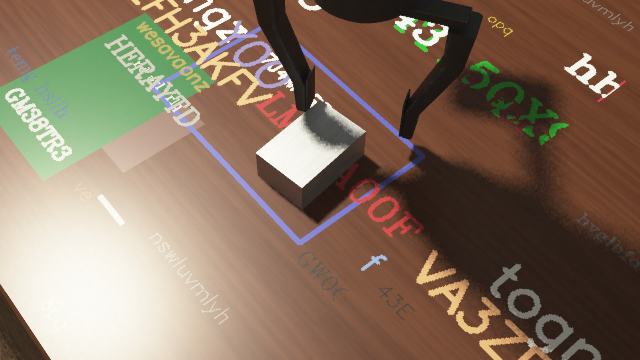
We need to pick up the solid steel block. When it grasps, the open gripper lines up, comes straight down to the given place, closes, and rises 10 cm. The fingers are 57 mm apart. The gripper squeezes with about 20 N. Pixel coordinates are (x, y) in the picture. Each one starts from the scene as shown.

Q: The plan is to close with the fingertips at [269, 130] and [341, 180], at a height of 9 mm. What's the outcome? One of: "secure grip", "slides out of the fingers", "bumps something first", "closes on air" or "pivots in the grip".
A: secure grip

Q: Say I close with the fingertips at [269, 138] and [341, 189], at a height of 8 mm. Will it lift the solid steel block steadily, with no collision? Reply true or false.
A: true

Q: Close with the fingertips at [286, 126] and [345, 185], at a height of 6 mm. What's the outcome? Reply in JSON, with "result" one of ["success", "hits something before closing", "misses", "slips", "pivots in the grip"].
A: {"result": "success"}

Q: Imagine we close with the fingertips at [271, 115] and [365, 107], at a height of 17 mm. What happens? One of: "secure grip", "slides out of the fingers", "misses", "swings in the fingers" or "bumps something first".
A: slides out of the fingers

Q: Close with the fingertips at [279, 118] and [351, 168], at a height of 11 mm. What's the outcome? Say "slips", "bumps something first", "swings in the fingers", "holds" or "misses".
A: holds

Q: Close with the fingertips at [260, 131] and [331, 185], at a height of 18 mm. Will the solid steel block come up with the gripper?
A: Yes.

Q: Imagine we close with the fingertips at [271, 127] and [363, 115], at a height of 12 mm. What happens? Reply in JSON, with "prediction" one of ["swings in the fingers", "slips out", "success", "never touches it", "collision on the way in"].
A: {"prediction": "slips out"}

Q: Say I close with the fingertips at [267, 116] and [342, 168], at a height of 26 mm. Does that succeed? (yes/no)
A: no

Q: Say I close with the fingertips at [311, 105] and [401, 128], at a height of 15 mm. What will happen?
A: It slips out as the fingers close.

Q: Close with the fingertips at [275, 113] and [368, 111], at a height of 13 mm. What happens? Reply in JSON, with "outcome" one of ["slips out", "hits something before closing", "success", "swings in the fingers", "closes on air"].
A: {"outcome": "slips out"}

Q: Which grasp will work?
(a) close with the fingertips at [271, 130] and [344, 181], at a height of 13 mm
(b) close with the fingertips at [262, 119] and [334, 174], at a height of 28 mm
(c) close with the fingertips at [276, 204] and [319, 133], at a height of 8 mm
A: (a)
